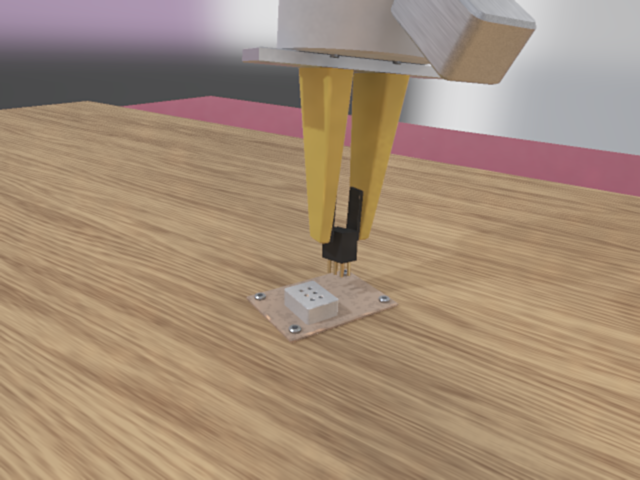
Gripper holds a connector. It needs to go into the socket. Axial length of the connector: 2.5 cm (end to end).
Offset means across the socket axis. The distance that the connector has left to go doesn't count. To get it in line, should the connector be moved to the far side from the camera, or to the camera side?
To the camera side, 20.9 mm.
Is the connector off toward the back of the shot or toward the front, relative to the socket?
Toward the back
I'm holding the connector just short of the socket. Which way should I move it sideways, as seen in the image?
Left.
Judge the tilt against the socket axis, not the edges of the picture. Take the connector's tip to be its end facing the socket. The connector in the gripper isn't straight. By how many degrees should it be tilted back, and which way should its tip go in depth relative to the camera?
11°, tip away from the camera
